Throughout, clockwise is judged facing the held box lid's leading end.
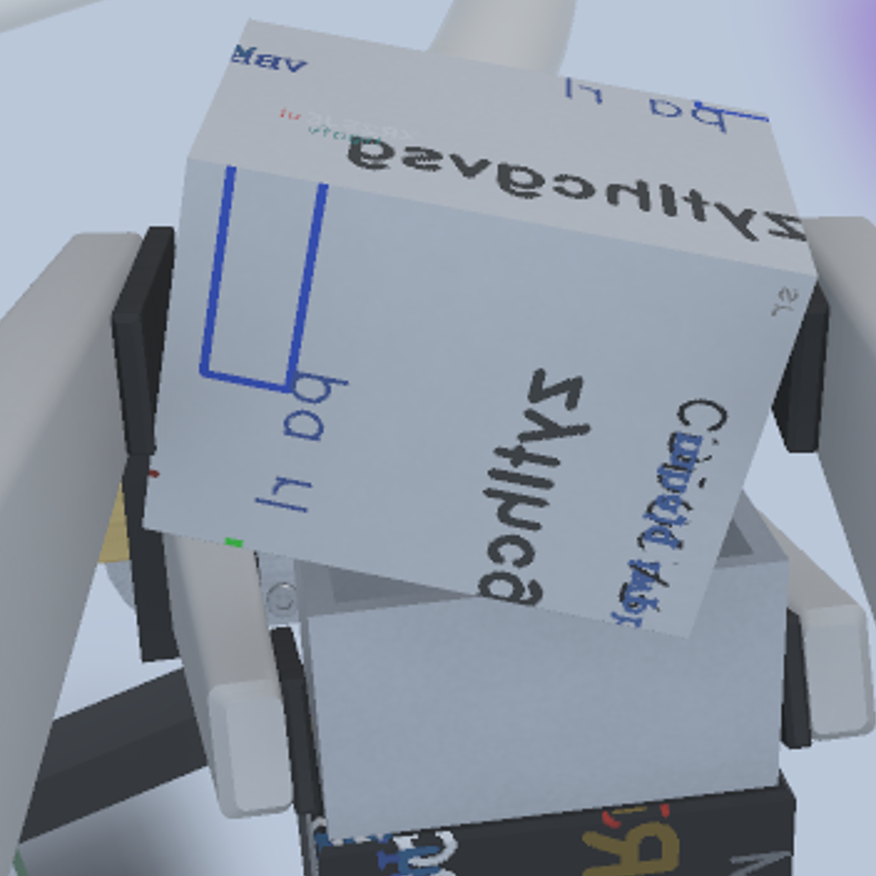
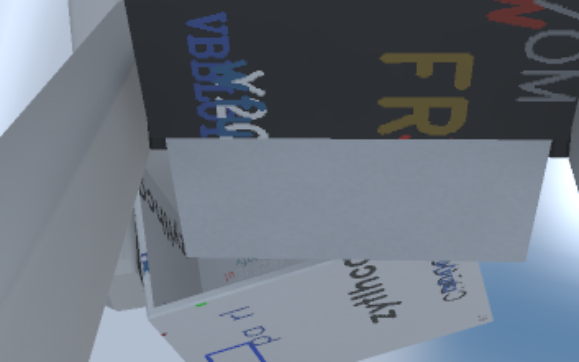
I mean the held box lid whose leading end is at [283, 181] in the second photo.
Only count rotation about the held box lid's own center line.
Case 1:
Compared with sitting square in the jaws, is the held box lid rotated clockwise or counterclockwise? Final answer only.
Counterclockwise
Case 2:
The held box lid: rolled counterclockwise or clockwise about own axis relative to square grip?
Counterclockwise
